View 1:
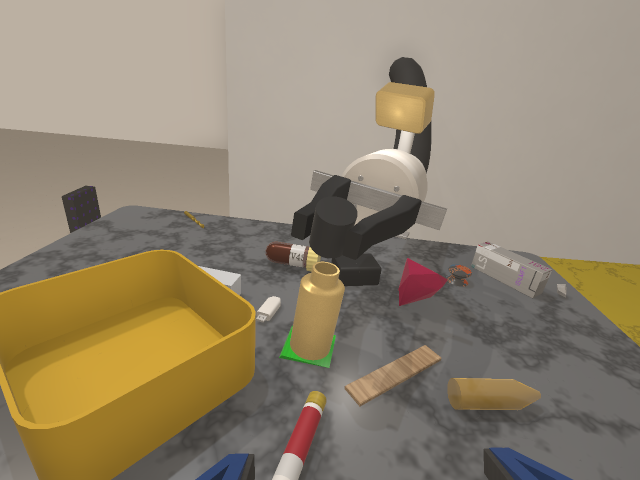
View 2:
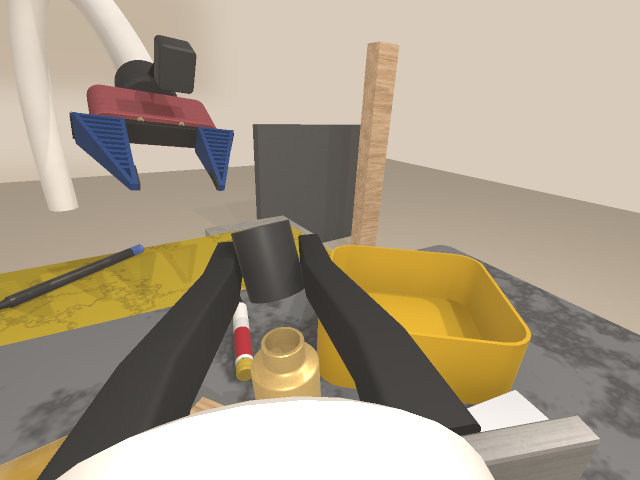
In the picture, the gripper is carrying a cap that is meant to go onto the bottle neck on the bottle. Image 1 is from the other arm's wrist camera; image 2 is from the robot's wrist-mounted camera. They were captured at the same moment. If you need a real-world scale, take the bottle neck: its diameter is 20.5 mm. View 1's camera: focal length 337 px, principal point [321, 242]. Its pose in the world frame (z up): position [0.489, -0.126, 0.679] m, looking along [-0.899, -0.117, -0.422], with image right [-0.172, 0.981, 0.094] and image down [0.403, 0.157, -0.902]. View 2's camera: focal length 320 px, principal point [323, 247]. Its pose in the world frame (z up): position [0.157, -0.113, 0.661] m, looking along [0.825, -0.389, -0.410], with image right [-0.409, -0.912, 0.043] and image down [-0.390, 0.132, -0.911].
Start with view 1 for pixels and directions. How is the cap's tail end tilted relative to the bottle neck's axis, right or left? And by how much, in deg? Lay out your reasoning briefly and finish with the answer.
Leading end at [328, 243]
30 mm back along its center line: [336, 212]
If it were straight, that would be at [336, 203]
The difference has a component of 1.8 px right
At about 1.57 px/mm, that's 1.8 / 1.57 = 1.1 mm
Its tail end leans asin(1.1 / 30) = 2° that way, so its leading end points left
Final answer: right, 2°
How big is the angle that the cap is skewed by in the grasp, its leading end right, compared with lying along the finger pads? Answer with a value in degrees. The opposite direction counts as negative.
-9
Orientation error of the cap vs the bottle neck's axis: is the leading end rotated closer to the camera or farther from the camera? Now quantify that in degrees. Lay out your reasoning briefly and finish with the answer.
If it were straight, the cap would be seen about 64° from end-on
It's seen about 43° from end-on
Its tail end leans 64 - 43 = 21° closer to the camera, so its leading end points farther from the camera
Final answer: farther, 21°
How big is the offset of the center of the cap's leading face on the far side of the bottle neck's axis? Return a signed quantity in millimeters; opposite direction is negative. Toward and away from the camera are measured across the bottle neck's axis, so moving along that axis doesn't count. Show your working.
View 1: leading end at [328, 243], bottle neck at [326, 268]
View 2: leading end at [278, 292], bottle neck at [282, 340]
Let g be the gap along the axis, d the offset away from view 1's camera, and s the offset to the right in view 1
s ≈ -2.3 mm
In view 1 it looks 16.8 mm out along the axis: 0.87 g + 0.49 d = 16.8
In view 2 it looks 21.3 mm out along the axis: 0.75 g - 0.64 d - 0.19 s = 21.3
Solving: g = 22.7 mm, d = -6.0 mm
Final answer: -6.0
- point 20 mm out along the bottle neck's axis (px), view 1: [331, 244]
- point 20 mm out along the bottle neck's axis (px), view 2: [278, 306]
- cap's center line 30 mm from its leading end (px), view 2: [261, 229]
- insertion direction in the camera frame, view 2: [0.03, 0.90, 0.44]
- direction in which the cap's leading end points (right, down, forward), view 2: [0.23, 0.96, 0.13]
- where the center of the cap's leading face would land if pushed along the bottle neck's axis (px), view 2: [282, 331]
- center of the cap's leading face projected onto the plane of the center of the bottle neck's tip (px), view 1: [322, 271]
